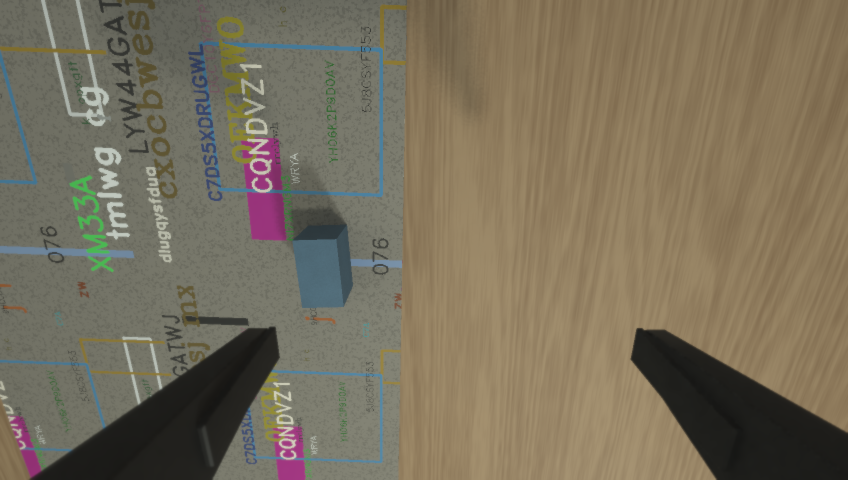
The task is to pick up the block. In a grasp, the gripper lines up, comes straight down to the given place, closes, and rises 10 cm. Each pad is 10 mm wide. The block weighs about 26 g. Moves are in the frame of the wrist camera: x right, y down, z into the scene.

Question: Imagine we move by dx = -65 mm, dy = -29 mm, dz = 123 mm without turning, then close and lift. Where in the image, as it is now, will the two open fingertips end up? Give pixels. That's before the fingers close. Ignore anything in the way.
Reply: (245, 236) and (405, 236)

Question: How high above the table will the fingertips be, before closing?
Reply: 16 mm

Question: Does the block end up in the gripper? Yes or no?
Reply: Yes

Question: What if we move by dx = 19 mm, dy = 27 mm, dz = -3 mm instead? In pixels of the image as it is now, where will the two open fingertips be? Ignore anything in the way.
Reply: (348, 451) and (715, 455)

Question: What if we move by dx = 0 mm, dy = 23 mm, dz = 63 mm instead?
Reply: (334, 356) and (552, 357)

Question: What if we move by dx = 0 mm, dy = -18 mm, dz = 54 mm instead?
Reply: (328, 261) and (560, 261)

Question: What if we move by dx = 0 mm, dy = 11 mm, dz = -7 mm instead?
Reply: (267, 391) and (647, 394)

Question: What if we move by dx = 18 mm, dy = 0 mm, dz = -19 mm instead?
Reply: (329, 365) and (767, 367)

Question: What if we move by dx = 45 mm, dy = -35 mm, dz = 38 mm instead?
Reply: (442, 216) and (700, 216)
